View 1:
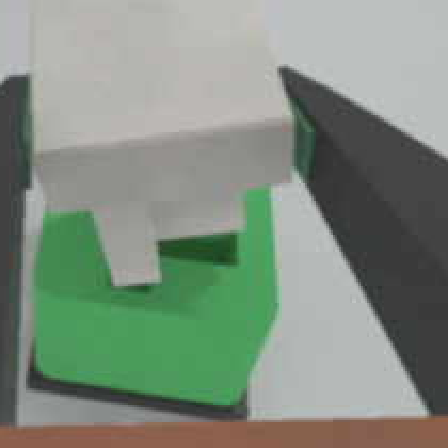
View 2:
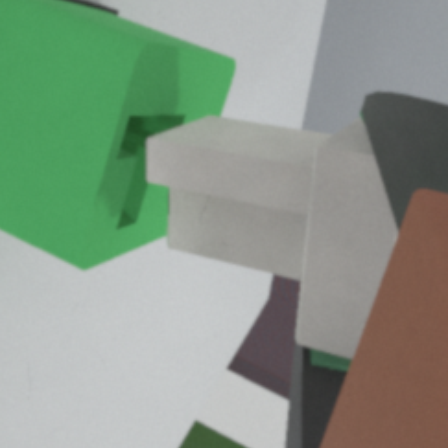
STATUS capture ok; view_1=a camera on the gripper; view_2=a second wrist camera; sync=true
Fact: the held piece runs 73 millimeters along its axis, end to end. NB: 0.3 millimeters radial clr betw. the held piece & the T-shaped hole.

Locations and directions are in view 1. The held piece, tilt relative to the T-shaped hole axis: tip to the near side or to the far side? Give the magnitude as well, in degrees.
far side, 5°
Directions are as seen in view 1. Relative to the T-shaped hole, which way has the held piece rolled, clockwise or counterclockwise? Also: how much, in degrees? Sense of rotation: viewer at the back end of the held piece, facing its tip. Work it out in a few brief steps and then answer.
Across its tip, its midline runs from (114, 228) to (236, 213)
Matched to the T-shaped hole, that would run from (114, 220) to (237, 222)
So it's rolled about 9° counterclockwise
Answer: counterclockwise, 9°
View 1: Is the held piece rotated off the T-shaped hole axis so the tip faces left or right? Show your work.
Tip at (174, 221)
50 mm back along its center line: (156, 112)
If it were straight, that would be at (199, 106)
The difference has a component of 40.5 px left
At about 4.11 px/mm, that's 40.5 / 4.11 = 9.9 mm
Its back end leans asin(9.9 / 50) = 11° that way, so its tip points right
Answer: right
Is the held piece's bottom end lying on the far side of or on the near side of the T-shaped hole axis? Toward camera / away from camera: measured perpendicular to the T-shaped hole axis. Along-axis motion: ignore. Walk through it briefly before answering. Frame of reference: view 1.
View 1: tip at (174, 221), T-shaped hole at (174, 239)
View 2: tip at (176, 184), T-shaped hole at (143, 171)
Let g be the gap along the axis, d the offset away from view 1's camera, and s the offset to the right in view 1
s ≈ -0.9 mm
In view 1 it looks 5.2 mm out along the axis: 0.56 g + 0.83 d = 5.2
In view 2 it looks 11.0 mm out along the axis: 0.91 g + 0.41 d + 0.06 s = 11.0
Solving: g = 13.4 mm, d = -2.8 mm
Answer: near side
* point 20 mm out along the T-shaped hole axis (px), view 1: (182, 201)
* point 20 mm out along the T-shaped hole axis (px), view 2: (197, 195)
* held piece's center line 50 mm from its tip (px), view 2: (331, 216)
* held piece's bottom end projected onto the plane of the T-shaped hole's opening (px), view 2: (140, 169)
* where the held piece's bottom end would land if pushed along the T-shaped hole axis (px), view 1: (169, 246)
